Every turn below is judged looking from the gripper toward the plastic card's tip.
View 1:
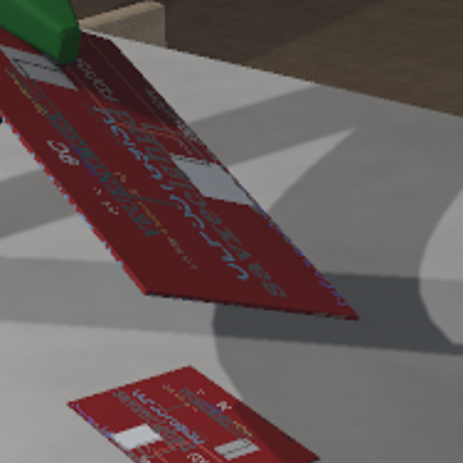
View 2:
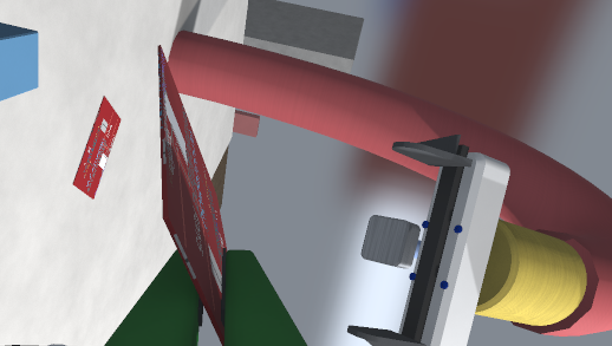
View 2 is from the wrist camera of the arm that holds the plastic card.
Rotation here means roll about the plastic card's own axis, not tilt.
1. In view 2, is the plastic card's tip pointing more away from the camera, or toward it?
Away

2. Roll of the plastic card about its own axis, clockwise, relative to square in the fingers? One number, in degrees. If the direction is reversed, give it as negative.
-18

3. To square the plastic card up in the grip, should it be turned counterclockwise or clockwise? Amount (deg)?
18° clockwise
